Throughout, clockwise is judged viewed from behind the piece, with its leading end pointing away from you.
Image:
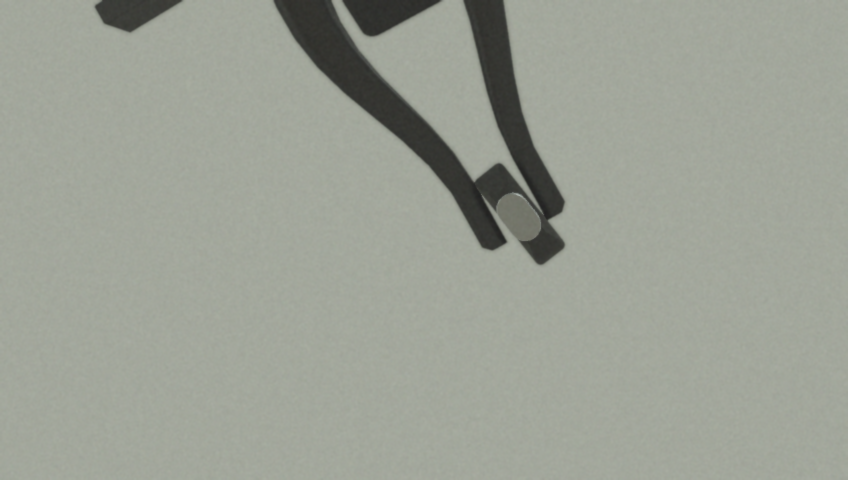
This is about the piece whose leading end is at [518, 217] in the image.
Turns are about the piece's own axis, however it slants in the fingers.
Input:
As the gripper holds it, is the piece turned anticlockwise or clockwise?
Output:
Clockwise
